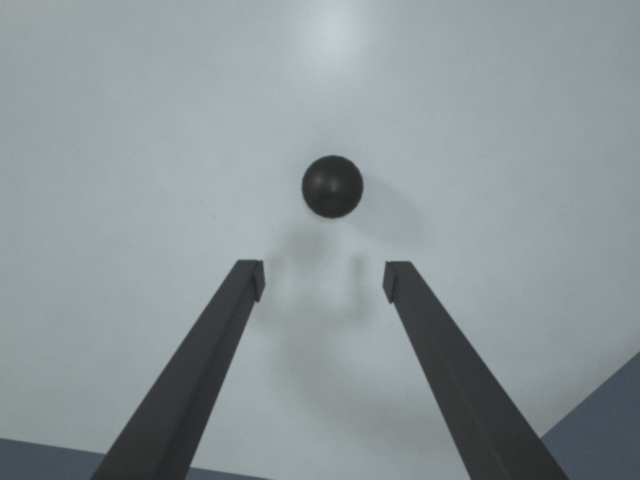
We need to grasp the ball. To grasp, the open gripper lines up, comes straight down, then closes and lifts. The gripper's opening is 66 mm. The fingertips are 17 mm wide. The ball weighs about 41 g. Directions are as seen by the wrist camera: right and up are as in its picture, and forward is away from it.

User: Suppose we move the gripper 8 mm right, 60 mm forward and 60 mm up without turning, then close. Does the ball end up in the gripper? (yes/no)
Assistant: yes
